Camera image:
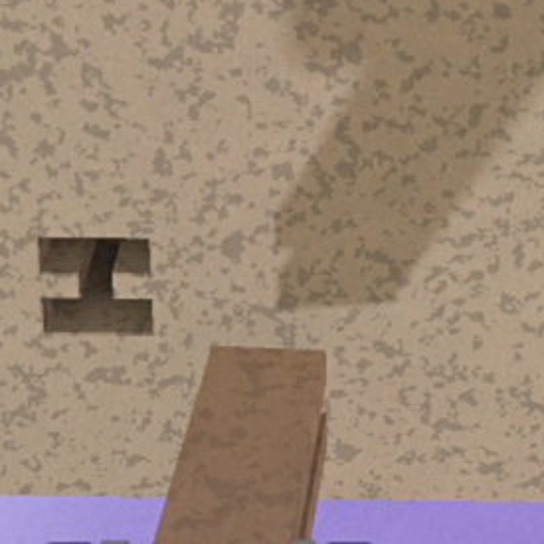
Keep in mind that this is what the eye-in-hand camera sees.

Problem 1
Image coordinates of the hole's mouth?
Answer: (95, 286)
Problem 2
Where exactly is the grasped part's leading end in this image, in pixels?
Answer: (270, 396)
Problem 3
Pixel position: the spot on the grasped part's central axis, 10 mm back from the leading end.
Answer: (253, 469)
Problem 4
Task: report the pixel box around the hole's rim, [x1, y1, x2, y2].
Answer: [37, 238, 153, 334]
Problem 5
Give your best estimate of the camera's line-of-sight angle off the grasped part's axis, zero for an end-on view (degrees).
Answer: 36
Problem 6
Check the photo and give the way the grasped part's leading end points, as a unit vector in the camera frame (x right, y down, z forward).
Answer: [0.07, -0.36, 0.93]
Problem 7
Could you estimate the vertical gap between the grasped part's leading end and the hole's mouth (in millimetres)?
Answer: 10
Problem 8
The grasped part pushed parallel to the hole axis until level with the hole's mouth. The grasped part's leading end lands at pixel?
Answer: (276, 332)
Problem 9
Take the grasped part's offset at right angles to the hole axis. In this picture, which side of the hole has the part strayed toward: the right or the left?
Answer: It has strayed toward the right.
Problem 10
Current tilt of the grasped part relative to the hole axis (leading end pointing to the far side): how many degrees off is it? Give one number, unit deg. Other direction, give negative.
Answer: 0
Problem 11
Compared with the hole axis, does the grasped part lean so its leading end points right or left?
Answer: Right
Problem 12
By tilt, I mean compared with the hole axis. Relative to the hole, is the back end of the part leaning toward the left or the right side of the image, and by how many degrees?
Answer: Toward the left side, 4 degrees
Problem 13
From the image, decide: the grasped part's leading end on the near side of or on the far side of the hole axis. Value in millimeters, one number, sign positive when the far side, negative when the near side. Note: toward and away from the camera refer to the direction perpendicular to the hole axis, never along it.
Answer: +1
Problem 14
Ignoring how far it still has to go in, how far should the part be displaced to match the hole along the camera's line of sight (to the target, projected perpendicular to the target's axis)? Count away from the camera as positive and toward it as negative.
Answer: -1 mm
